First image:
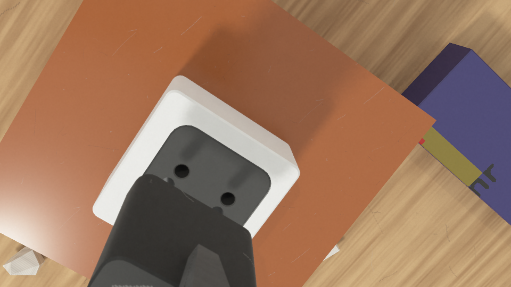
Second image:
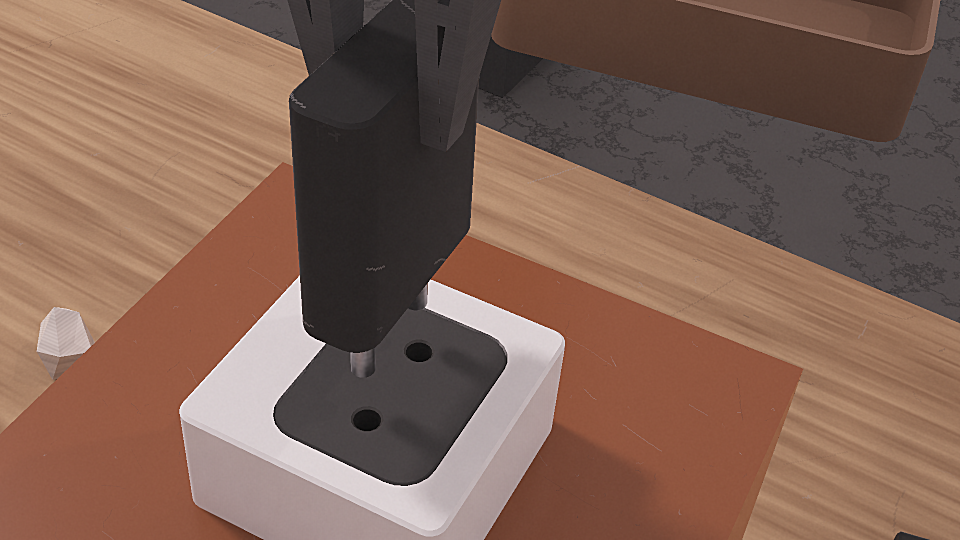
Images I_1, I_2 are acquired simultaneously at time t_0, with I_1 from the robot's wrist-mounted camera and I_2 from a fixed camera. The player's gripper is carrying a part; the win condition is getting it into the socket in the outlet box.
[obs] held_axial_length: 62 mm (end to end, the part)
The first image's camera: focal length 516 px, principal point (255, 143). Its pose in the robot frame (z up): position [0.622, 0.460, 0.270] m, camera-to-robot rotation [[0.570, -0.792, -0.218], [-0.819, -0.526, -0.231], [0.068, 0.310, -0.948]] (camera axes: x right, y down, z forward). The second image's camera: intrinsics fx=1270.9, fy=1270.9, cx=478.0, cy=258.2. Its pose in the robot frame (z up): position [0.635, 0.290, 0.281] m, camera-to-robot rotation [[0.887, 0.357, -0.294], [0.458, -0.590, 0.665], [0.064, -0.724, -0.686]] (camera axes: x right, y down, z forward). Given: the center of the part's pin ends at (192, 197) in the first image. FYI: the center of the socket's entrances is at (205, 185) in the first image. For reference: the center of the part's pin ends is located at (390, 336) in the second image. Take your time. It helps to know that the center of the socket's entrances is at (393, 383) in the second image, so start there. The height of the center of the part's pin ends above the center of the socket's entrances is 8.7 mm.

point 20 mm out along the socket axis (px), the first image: (203, 210)
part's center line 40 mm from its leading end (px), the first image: (183, 263)
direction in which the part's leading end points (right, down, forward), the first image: [-0.06, -0.32, 0.94]
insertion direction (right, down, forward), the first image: [-0.07, -0.31, 0.95]
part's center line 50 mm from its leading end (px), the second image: (391, 112)
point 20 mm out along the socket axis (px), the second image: (395, 307)
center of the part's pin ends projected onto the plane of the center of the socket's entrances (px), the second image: (389, 368)
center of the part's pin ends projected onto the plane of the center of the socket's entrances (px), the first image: (193, 187)

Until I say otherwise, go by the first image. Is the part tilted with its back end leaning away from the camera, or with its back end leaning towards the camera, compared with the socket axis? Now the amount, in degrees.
away, 1 degree

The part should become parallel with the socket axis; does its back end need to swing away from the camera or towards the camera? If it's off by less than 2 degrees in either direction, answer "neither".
neither

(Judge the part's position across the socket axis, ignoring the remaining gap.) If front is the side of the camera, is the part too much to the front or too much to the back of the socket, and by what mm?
Too much to the back, 0.9 mm.

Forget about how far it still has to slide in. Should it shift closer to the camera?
Yes

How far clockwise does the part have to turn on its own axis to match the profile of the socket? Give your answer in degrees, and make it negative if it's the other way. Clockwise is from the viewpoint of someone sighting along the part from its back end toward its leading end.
0

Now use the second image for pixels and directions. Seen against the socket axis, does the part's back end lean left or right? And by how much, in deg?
left, 1 degree

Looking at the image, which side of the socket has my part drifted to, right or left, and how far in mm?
Left, 0.9 mm

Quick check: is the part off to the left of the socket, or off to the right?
It's off to the left.

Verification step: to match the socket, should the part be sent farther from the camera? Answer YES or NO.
NO

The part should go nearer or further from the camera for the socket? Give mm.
Nearer, 3.8 mm.
